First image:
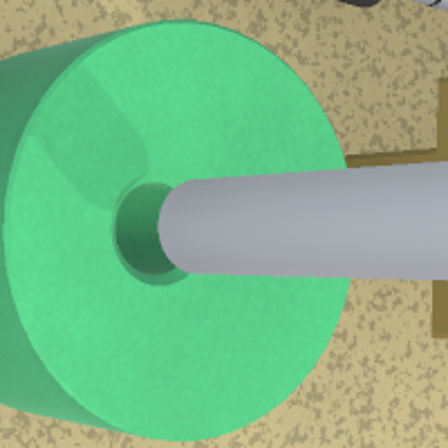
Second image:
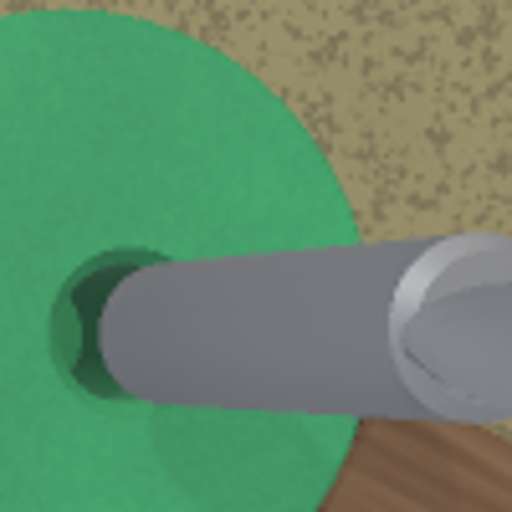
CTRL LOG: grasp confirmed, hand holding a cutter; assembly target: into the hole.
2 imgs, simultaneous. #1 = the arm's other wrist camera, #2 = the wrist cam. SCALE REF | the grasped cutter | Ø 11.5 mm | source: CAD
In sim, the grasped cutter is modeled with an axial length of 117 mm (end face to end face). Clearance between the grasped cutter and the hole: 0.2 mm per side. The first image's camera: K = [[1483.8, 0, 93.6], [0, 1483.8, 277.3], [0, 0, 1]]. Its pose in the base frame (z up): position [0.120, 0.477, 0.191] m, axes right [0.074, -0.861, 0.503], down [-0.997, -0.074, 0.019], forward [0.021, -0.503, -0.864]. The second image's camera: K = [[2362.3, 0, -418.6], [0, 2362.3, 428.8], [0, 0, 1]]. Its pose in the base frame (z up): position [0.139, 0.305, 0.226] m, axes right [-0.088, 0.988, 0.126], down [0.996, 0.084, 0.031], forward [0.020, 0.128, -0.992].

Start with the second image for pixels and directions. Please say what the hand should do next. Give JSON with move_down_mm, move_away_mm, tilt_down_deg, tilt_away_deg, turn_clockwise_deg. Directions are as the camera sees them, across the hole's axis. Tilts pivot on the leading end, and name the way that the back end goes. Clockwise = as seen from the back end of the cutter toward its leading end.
{"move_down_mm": -0.1, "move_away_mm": 0.0, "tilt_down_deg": 0, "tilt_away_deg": 0, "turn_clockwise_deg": 0}
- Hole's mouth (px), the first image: [160, 228]
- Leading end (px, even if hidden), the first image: [192, 226]
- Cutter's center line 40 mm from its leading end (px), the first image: [420, 221]
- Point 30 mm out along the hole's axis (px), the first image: [310, 225]
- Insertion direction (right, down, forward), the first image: [-0.50, -0.02, 0.86]
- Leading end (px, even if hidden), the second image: [162, 334]
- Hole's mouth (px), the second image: [130, 333]
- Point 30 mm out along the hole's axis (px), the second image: [279, 329]
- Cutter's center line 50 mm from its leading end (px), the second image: [467, 328]
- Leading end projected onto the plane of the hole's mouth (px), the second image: [130, 334]
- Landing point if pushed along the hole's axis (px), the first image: [160, 227]
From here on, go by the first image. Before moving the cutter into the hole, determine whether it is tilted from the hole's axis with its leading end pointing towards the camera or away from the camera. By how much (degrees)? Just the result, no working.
0 degrees
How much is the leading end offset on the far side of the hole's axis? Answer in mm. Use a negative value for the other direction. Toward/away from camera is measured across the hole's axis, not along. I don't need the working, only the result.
0.0
